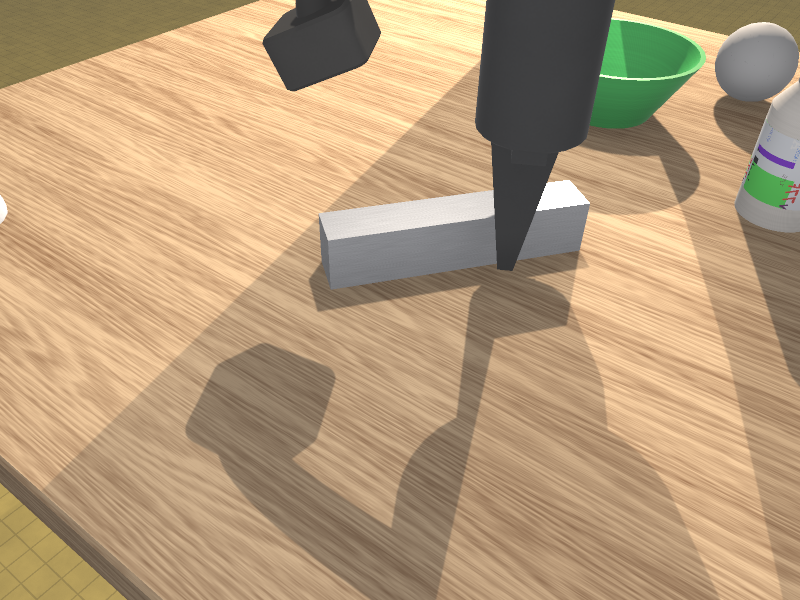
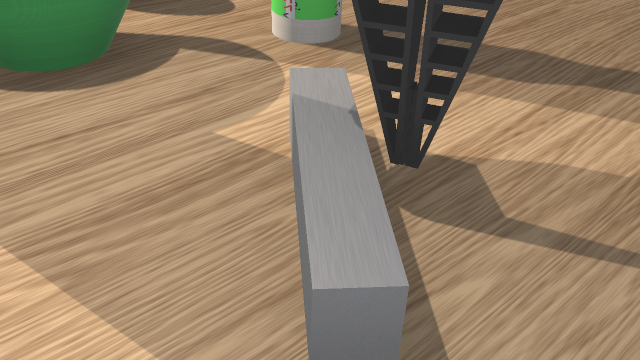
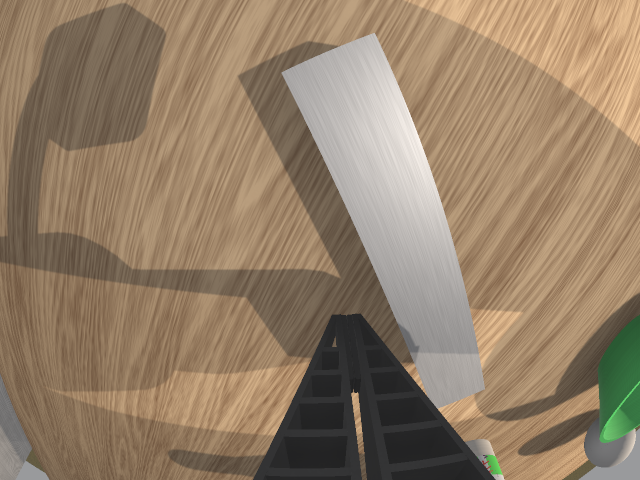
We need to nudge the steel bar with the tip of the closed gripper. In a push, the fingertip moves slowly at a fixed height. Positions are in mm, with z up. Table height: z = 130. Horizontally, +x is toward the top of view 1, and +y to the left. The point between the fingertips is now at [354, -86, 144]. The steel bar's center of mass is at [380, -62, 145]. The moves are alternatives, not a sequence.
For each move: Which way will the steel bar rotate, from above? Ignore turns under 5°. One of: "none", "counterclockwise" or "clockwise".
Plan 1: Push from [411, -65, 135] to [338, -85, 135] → clockwise
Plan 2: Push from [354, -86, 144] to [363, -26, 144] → clockwise
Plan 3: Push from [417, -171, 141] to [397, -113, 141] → none
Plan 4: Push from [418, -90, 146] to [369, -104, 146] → clockwise
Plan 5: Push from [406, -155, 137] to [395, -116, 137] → none
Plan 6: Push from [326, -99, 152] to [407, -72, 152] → counterclockwise
